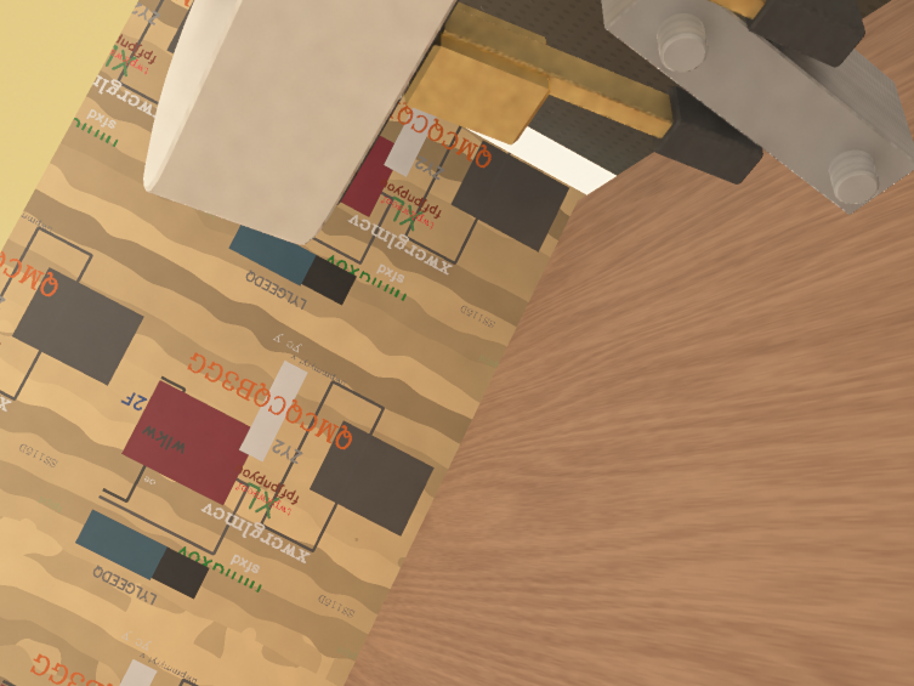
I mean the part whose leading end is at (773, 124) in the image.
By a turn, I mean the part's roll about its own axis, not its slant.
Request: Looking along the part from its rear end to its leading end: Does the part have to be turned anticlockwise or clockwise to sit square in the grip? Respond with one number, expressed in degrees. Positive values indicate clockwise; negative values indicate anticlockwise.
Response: 15

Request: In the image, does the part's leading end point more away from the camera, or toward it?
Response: Toward

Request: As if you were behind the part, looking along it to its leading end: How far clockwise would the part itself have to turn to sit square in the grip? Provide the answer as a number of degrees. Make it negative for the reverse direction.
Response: 15
